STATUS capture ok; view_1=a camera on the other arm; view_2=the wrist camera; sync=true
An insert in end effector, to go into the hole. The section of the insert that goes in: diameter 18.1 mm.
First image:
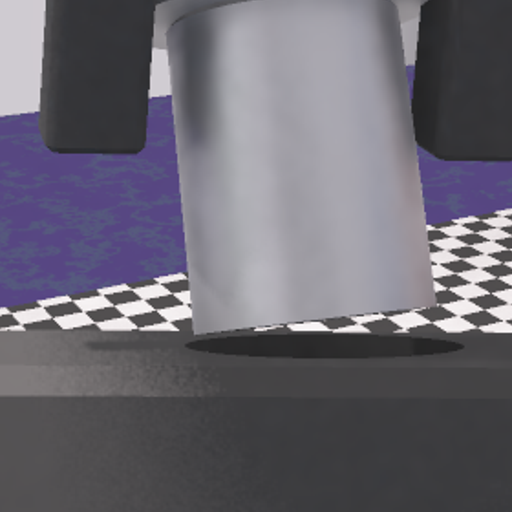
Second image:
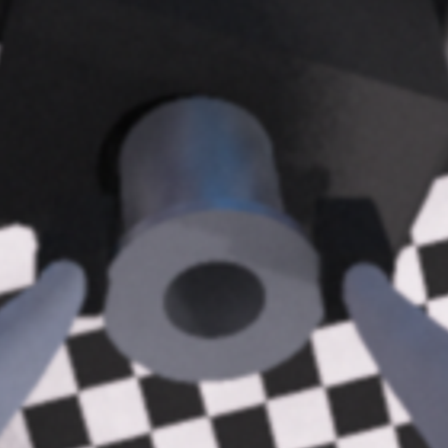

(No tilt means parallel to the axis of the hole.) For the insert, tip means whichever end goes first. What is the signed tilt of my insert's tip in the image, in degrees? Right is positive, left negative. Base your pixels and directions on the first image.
7°
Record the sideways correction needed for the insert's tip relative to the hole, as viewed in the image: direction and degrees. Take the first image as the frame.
Left, 7°
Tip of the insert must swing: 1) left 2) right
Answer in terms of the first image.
1
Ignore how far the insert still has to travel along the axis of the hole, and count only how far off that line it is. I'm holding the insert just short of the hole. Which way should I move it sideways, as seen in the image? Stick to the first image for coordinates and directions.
Right.
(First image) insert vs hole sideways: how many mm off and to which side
0.7 mm, left
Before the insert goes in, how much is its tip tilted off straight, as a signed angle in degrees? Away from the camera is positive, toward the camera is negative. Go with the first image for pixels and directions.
-4°
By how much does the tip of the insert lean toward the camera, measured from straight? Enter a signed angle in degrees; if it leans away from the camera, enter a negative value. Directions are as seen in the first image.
4°
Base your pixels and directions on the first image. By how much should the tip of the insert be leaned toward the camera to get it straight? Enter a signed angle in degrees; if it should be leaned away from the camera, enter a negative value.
-4°
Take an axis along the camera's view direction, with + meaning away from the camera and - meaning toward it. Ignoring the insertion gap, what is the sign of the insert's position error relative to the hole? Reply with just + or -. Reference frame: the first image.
-
